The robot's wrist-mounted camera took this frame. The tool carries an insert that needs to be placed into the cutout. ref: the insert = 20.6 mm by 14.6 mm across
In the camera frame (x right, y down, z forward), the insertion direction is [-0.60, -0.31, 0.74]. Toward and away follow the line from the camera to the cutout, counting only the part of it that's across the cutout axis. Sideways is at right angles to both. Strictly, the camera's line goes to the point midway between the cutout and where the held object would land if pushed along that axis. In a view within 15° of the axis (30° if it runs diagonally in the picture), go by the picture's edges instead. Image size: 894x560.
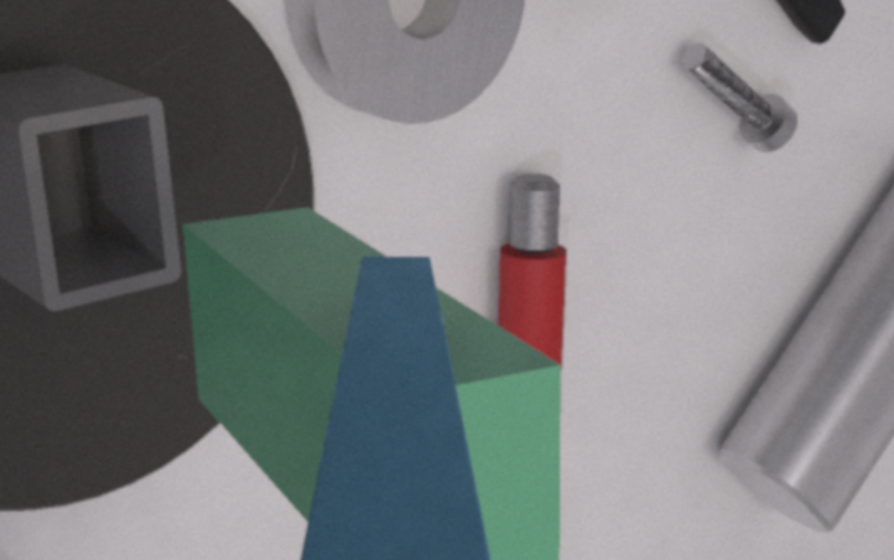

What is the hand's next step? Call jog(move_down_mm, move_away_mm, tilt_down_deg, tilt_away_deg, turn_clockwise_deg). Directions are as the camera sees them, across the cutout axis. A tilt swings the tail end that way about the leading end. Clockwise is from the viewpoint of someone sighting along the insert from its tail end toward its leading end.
jog(-2.2, -1.8, -5, 10, -2)
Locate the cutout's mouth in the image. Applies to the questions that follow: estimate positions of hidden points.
(104, 204)
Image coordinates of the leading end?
(253, 303)
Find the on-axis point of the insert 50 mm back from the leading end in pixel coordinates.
(441, 464)
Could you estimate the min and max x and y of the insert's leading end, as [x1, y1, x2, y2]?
[183, 207, 318, 399]
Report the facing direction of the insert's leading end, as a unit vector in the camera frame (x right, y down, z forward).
[-0.44, -0.32, 0.84]
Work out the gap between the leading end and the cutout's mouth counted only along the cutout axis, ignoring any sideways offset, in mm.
39.4 mm
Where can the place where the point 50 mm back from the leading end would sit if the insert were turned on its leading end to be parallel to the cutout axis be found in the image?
(532, 453)
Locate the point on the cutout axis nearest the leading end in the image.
(251, 280)
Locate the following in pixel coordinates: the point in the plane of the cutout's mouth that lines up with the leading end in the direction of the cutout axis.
(107, 224)
